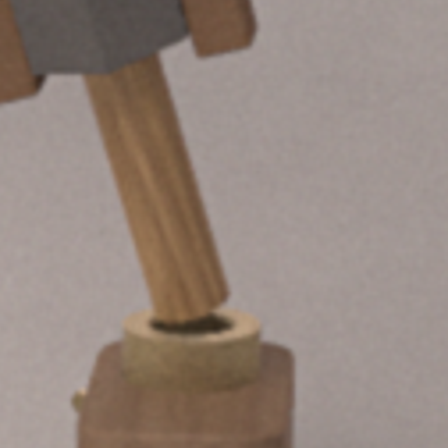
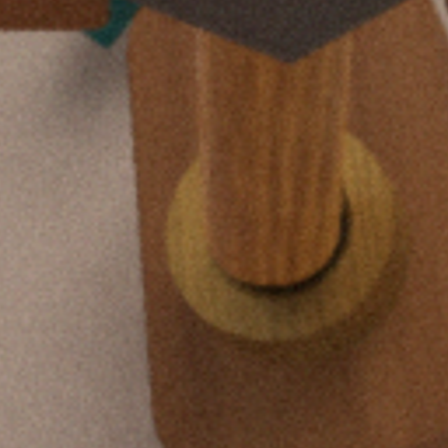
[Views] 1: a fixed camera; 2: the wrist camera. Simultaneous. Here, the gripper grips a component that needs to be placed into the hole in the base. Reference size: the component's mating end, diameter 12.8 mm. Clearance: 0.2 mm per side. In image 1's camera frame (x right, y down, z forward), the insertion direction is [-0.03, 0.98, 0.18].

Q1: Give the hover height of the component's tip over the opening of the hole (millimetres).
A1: 3.2 mm

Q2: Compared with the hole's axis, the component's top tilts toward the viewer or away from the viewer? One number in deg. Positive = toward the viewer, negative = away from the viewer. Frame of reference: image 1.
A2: 9.4

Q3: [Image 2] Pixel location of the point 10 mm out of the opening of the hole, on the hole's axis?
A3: (251, 191)

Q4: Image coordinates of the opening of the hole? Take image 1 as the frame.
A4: (191, 323)

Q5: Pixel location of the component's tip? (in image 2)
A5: (270, 225)

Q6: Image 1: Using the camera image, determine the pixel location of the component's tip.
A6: (192, 302)

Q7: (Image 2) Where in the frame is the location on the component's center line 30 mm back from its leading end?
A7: (273, 41)

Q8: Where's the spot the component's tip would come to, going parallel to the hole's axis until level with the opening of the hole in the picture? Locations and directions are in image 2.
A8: (279, 235)

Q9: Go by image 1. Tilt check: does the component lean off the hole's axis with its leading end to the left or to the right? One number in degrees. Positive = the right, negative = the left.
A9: 16.1

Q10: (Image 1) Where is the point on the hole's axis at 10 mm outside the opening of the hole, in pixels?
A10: (192, 263)

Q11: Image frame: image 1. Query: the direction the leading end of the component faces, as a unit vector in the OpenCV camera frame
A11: [0.24, 0.91, 0.35]

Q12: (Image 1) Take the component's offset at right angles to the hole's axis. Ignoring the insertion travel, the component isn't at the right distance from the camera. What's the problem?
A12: It's too far from the camera.

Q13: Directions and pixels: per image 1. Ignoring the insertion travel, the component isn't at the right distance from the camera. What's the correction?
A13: Bring it closer to the camera.

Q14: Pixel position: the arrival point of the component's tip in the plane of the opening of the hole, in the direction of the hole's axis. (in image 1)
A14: (192, 321)

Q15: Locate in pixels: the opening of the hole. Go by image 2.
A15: (278, 225)

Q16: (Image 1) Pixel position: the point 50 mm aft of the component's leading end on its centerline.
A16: (108, 23)

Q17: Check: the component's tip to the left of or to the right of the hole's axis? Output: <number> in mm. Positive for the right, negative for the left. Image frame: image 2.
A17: 0.1

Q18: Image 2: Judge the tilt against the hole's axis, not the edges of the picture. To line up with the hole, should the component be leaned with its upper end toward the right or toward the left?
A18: Its upper end should be leaned toward the left.

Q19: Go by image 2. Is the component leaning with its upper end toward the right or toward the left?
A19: Its upper end is leaning toward the right.
